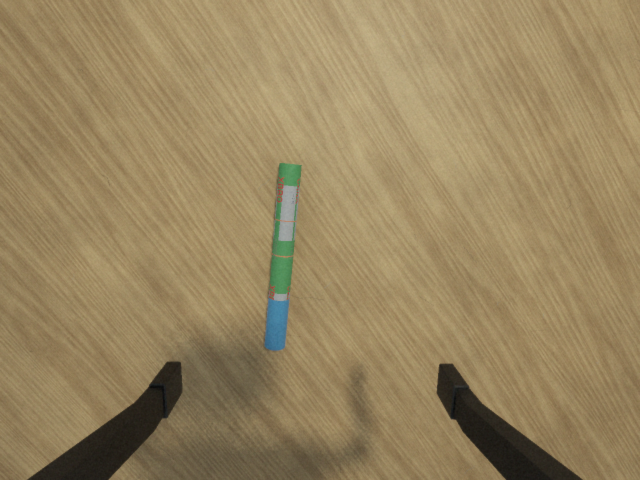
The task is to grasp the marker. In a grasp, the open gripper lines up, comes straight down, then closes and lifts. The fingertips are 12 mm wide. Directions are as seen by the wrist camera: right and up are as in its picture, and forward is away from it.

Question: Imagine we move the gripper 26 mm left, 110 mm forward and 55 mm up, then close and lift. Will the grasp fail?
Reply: Yes

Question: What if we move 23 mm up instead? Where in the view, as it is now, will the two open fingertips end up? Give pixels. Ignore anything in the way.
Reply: (182, 323) and (437, 325)

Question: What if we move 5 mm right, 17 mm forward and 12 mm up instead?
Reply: (207, 337) and (436, 339)
